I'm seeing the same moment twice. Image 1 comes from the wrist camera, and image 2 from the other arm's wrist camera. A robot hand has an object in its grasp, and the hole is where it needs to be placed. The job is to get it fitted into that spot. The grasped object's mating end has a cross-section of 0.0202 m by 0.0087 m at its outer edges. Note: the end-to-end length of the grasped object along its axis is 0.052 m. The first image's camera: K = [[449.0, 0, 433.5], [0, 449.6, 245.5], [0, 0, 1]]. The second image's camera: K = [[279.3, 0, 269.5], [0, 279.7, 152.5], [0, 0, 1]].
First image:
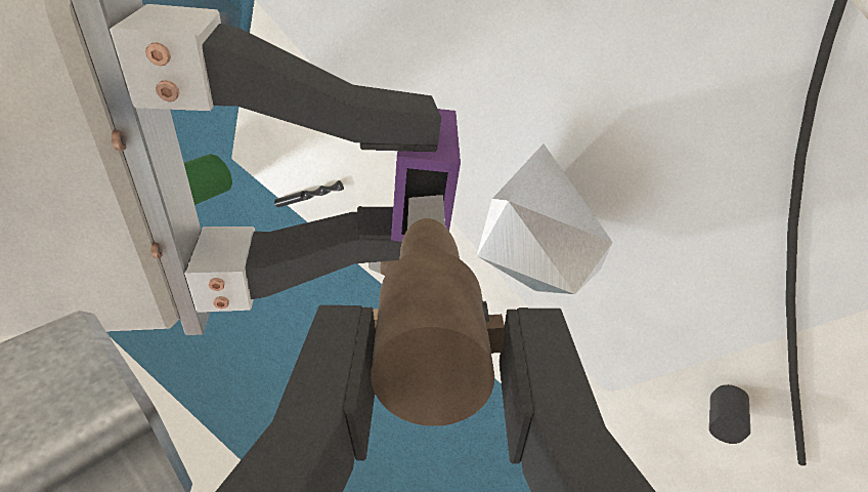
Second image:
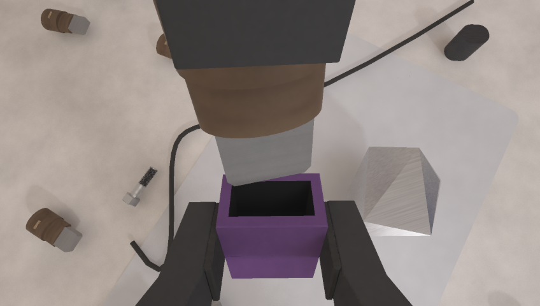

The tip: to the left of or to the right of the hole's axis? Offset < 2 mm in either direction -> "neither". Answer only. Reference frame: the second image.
neither

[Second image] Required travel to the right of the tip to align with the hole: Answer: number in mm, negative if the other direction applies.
1.0

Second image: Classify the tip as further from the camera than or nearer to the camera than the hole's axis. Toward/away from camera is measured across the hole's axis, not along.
further

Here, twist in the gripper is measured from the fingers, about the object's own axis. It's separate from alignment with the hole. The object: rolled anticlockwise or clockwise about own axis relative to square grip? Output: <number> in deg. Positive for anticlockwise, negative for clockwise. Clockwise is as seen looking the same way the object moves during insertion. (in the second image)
5

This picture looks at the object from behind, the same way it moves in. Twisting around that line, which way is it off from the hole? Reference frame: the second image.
Counterclockwise.

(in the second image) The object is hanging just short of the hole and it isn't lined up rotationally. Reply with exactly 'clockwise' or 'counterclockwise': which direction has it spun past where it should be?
counterclockwise

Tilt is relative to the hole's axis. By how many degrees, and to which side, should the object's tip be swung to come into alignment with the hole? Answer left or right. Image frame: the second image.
3 degrees, left

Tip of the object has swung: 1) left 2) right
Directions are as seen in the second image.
2

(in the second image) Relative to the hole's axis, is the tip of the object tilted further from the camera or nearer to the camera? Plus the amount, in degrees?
1 degree nearer
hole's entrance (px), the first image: (423, 204)
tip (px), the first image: (429, 224)
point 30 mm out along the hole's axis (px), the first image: (420, 273)
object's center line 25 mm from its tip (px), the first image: (430, 283)
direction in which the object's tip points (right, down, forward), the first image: [-0.02, -0.58, 0.81]
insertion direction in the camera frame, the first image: [0.00, -0.62, 0.79]
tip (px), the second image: (267, 167)
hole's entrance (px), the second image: (271, 197)
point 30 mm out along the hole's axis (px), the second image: (270, 114)
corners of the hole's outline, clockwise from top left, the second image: (232, 181), (310, 180), (315, 215), (228, 216)
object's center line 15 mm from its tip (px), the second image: (262, 122)
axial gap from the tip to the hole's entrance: 11.0 mm
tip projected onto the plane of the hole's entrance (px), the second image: (267, 192)
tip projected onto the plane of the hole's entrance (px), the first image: (429, 202)
